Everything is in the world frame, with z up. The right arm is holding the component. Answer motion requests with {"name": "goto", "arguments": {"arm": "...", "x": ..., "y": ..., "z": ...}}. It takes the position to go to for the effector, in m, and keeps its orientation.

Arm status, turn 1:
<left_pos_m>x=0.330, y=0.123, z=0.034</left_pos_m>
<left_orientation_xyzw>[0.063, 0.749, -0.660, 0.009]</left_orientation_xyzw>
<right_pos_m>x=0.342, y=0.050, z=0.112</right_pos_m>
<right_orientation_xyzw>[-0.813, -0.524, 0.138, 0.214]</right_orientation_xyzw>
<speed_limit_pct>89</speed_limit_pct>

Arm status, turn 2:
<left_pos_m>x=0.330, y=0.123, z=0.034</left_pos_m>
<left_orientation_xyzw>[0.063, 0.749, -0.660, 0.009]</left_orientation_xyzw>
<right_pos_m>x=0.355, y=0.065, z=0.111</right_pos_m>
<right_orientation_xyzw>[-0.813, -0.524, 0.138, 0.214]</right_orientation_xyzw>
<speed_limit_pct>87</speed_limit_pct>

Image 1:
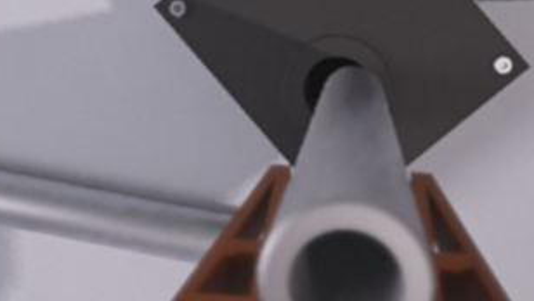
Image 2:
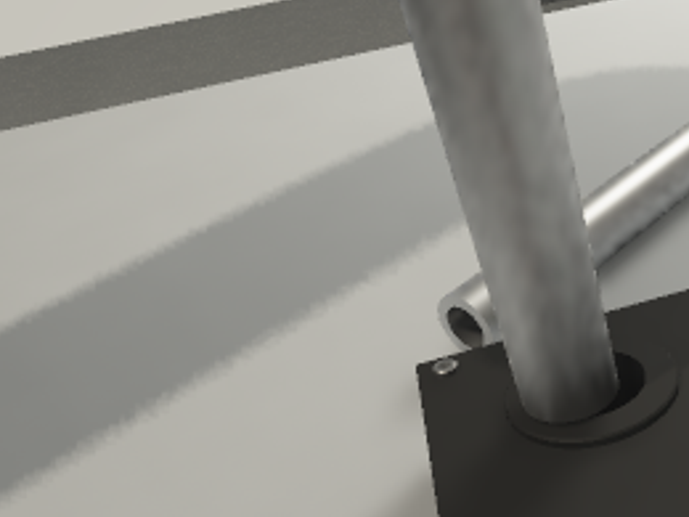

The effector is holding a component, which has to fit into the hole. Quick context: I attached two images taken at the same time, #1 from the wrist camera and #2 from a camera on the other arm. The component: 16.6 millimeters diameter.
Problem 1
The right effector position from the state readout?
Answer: x=0.355, y=0.065, z=0.111
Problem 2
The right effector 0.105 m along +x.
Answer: {"name": "goto", "arguments": {"arm": "right", "x": 0.460, "y": 0.065, "z": 0.111}}
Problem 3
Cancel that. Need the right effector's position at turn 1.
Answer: x=0.342, y=0.050, z=0.112
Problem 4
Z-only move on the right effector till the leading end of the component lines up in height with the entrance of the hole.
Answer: {"name": "goto", "arguments": {"arm": "right", "x": 0.355, "y": 0.065, "z": 0.110}}
